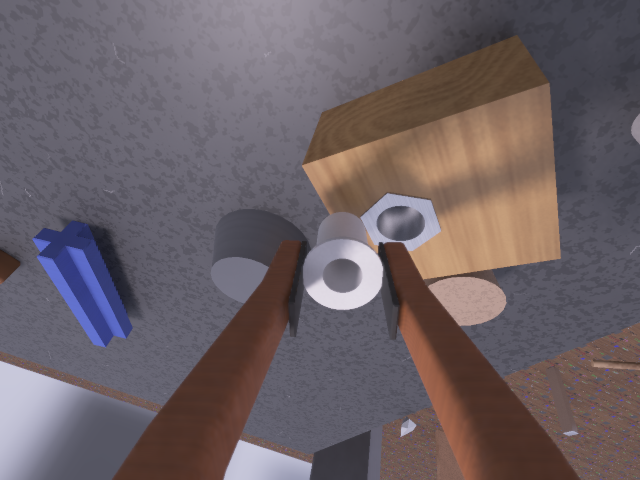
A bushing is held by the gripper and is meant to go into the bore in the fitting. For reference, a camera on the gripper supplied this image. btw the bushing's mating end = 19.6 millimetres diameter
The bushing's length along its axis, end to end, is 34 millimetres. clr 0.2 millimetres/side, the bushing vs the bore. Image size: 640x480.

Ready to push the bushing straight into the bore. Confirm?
Not yet. Swing the bushing's tail end 7° left and 21° to the far side, pivoting on its tip. Move the bushing 23.5 mm right. Then slide it straight in.
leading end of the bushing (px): x=341, y=234
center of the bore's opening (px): x=400, y=224
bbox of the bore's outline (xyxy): [376, 205, 425, 241]
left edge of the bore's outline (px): x=376, y=221
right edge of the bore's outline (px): x=424, y=226
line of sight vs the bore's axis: 42°
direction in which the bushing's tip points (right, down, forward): [0.05, -0.42, 0.91]
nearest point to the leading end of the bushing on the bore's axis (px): x=399, y=241
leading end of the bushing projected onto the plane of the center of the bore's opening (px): x=345, y=218
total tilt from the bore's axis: 22°
